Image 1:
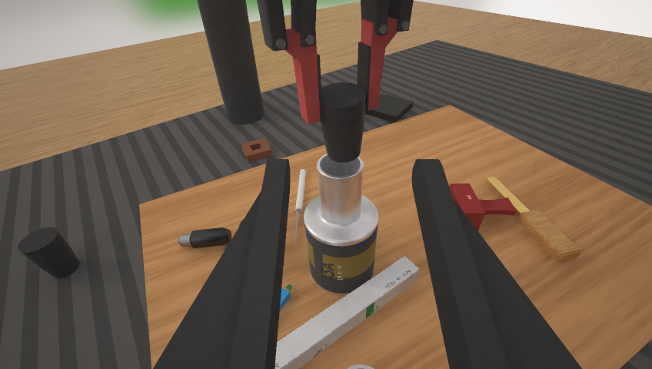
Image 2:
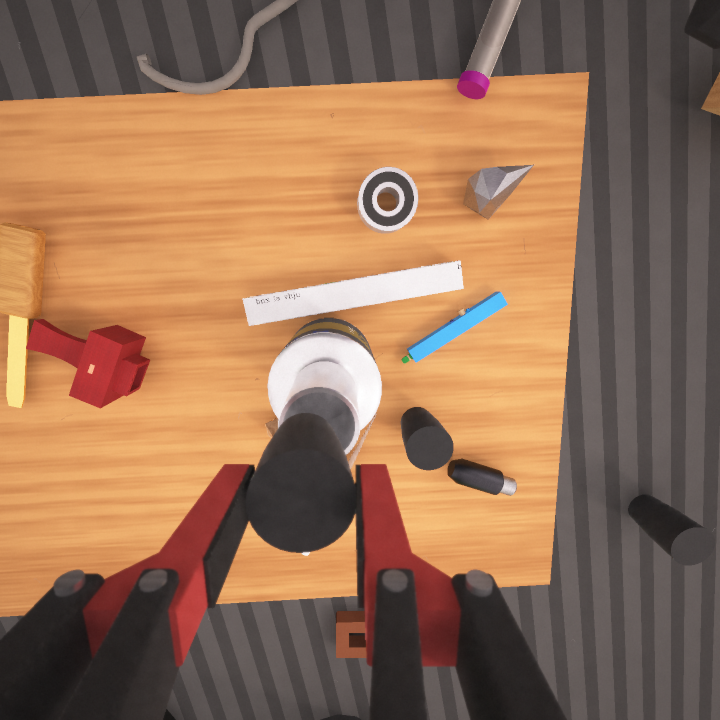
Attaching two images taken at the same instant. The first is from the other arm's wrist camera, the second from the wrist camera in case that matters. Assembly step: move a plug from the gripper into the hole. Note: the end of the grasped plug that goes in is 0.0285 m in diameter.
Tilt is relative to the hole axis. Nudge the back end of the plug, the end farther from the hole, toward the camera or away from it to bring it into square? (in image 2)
Away from it
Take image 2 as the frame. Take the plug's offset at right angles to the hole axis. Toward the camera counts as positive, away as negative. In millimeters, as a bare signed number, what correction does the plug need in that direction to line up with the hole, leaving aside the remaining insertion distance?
4.5
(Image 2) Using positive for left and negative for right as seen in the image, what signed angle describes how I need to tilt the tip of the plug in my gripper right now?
-3°
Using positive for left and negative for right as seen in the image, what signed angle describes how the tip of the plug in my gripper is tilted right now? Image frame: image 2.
3°
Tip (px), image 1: x=343, y=151
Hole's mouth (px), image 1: x=339, y=163
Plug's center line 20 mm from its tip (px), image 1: x=342, y=128
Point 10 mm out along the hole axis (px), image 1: x=339, y=151
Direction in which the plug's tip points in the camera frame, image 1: [0.08, 0.70, 0.71]
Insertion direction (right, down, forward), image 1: [0.04, 0.77, 0.64]
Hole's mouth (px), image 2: x=319, y=426
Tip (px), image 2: x=305, y=442
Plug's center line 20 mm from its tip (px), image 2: x=304, y=464
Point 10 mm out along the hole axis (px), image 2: x=317, y=437
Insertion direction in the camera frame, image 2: [-0.02, -0.22, 0.97]
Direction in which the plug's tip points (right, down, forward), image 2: [-0.09, -0.15, 0.98]
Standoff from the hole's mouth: 6.6 mm
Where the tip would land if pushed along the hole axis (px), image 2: x=307, y=435
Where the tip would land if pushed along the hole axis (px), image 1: x=343, y=159
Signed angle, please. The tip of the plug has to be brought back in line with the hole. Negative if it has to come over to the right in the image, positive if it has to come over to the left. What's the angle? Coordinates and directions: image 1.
2°
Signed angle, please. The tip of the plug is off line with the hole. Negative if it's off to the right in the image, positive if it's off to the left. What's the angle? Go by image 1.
-2°
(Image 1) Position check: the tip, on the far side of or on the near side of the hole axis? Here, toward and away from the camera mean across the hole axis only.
Far side
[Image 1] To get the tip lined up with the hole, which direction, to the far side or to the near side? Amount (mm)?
5.5 mm to the near side
